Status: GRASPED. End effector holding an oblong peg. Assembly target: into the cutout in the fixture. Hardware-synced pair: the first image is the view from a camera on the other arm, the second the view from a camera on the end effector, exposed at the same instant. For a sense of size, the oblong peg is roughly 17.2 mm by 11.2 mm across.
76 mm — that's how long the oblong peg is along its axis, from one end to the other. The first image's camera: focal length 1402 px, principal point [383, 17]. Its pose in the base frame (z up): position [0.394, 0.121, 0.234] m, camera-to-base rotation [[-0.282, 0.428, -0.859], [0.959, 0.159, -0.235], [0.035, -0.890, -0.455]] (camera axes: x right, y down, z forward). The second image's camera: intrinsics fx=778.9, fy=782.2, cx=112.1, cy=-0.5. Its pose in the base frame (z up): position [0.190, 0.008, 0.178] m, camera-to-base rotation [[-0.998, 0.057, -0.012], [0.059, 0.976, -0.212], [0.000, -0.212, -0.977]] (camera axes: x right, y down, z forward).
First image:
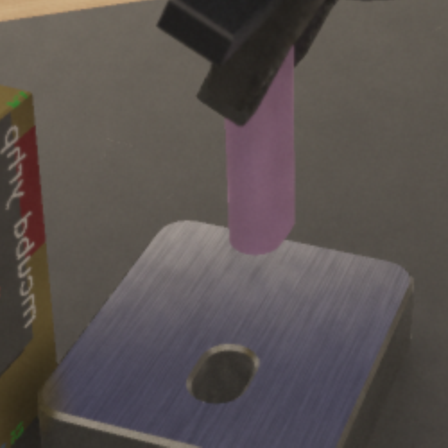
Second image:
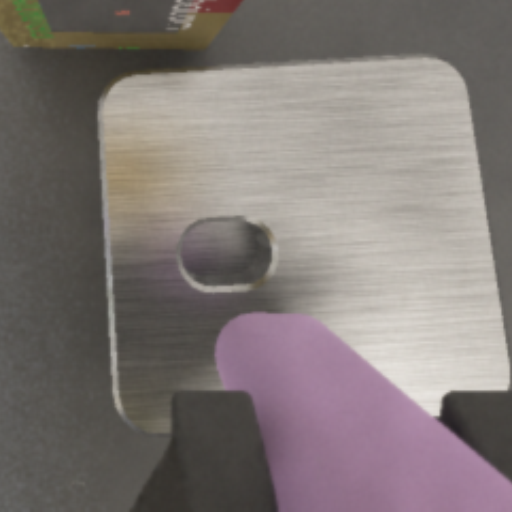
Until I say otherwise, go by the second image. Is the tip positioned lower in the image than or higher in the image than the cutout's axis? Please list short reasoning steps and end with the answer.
Tip at [276, 355], cutout at [227, 253]
Gap along the axis ≈ 41.3 mm
Pushed straight in, it lands at [232, 305]
Its miss has a component of 51.7 px down in the image
Scale that way ≈ 5.47 px/mm
Offset = 51.7 / 5.47 = 9.5 mm
Answer: Lower

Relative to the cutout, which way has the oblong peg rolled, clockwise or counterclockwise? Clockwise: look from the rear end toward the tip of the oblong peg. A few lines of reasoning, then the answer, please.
Across its tip, its midline runs from [215, 355] to [337, 356]
Matched to the cutout, that would run from [216, 359] to [337, 352]
So it's rolled about 3° clockwise
Answer: Clockwise

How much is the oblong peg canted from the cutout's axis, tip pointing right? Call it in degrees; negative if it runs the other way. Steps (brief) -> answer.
Tip at [276, 355]
50 mm back along its center line: [386, 506]
If it were straight, that would be at [408, 505]
The difference has a component of 22.2 px left
At about 12.87 px/mm, that's 22.2 / 12.87 = 1.7 mm
Its rear end leans asin(1.7 / 50) = 2° that way, so its tip points right
Answer: 2
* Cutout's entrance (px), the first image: [223, 373]
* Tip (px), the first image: [262, 229]
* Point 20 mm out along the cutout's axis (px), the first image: [221, 301]
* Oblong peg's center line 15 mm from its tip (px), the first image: [261, 170]
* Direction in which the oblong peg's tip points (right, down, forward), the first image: [-0.02, 0.87, 0.48]
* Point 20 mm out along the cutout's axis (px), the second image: [244, 266]
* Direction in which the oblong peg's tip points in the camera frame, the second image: [0.03, 0.21, 0.98]
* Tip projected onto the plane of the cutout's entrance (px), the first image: [263, 382]

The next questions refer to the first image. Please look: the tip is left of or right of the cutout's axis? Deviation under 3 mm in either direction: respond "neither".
Right

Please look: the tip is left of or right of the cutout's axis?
Right
